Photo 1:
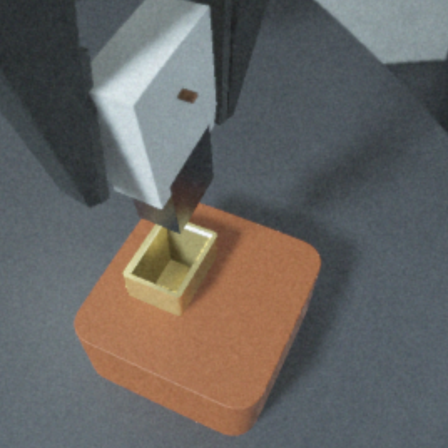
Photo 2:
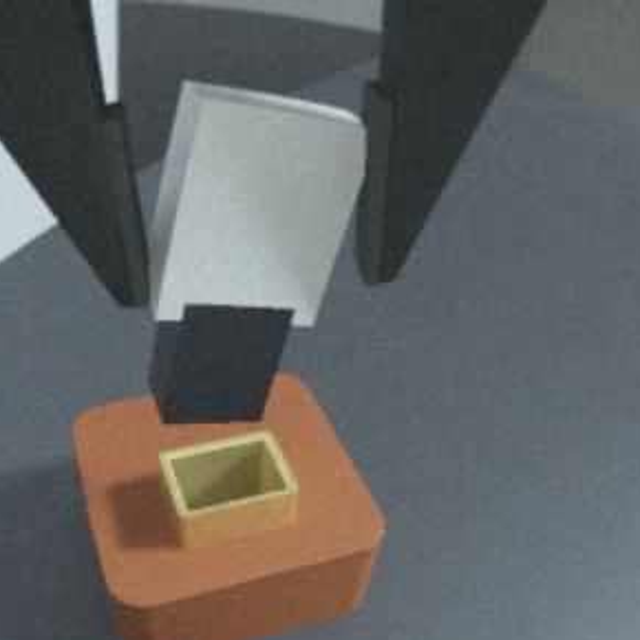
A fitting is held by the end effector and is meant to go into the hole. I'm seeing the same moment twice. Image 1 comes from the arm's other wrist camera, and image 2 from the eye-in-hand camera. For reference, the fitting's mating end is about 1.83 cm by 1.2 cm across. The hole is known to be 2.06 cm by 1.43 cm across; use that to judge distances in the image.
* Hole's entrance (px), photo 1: (170, 253)
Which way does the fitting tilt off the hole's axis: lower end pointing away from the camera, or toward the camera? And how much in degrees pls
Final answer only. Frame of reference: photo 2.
Toward, 6.3°
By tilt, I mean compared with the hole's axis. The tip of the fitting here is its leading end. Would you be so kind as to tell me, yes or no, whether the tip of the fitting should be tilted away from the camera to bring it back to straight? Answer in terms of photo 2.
Yes
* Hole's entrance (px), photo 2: (227, 471)
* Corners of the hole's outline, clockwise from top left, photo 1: (165, 219), (209, 235), (176, 290), (130, 272)
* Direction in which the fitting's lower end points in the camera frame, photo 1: [0.07, 0.23, 0.97]
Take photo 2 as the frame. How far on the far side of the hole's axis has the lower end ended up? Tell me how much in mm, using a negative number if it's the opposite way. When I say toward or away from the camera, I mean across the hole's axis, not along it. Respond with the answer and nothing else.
-0.7
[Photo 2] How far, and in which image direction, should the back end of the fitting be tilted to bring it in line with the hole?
10.5° to the left
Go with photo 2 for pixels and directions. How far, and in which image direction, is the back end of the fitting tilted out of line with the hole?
10.5° to the right
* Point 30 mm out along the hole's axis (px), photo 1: (162, 179)
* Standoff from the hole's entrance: 18.6 mm
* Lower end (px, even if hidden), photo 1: (177, 198)
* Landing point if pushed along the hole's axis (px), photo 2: (203, 474)
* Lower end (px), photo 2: (203, 403)
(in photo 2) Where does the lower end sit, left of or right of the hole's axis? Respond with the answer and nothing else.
Left
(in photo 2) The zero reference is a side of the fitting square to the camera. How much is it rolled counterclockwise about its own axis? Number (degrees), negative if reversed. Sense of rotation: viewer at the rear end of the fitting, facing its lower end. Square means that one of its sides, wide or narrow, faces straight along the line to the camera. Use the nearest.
22.3
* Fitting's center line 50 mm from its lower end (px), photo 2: (274, 131)
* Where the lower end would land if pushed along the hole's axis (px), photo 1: (180, 242)
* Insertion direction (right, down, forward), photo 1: [0.02, 0.43, 0.90]
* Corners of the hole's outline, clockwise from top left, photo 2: (168, 457), (264, 437), (288, 486), (187, 509)
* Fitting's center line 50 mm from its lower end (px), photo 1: (146, 59)
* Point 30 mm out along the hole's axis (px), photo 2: (231, 351)
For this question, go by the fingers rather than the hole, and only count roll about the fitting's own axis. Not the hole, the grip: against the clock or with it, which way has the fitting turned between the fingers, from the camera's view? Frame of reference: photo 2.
against
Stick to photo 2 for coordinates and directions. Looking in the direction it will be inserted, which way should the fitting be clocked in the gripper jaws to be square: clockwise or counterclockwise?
Clockwise
